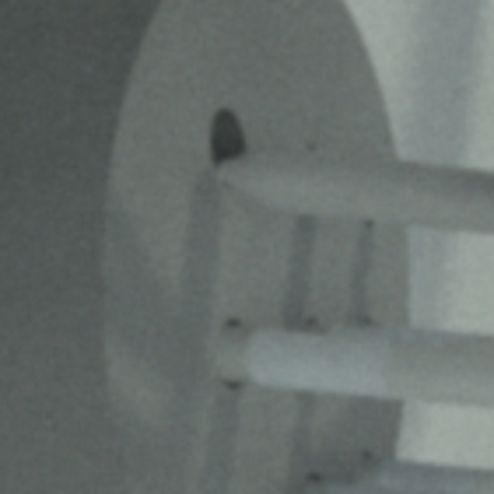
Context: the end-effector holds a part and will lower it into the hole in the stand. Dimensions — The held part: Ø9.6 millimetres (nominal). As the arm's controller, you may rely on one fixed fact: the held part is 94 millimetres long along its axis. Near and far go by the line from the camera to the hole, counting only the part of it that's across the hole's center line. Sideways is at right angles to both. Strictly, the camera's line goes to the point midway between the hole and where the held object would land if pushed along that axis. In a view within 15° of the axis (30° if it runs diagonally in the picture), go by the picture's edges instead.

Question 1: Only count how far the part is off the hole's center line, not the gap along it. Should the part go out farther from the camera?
Yes

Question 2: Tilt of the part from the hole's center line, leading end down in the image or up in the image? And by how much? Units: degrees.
up, 1°

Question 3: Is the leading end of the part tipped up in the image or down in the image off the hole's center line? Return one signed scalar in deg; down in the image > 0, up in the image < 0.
-1
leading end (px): (219, 171)
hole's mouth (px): (229, 148)
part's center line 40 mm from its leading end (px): (469, 200)
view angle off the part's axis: 65°
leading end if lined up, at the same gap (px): (236, 149)
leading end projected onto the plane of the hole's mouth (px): (212, 170)
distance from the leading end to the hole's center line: 7.1 mm
